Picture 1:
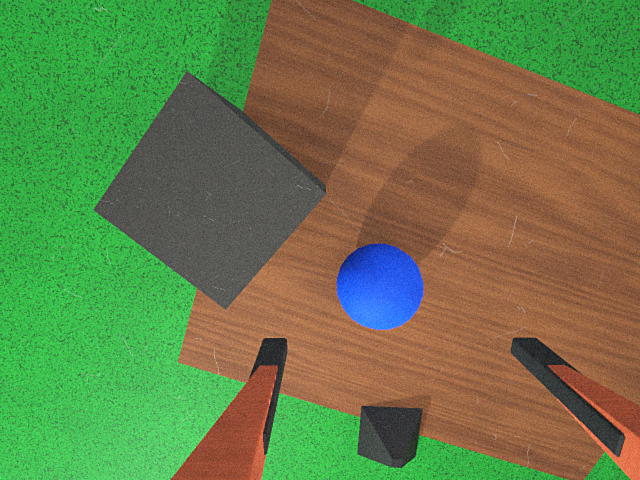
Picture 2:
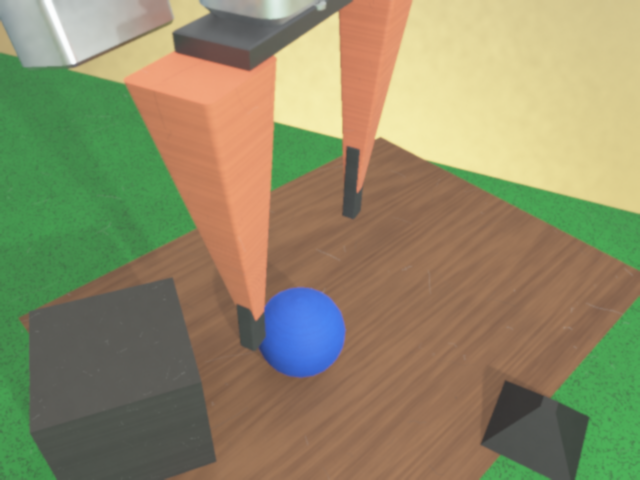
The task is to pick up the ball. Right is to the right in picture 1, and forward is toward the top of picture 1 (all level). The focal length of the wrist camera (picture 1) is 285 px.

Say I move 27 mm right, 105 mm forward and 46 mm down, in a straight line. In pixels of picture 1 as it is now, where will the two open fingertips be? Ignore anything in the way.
(353, 77) and (543, 74)

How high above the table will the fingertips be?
23 mm

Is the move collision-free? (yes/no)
no

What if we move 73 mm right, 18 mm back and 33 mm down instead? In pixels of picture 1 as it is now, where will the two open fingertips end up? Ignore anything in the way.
(442, 340) and (612, 339)
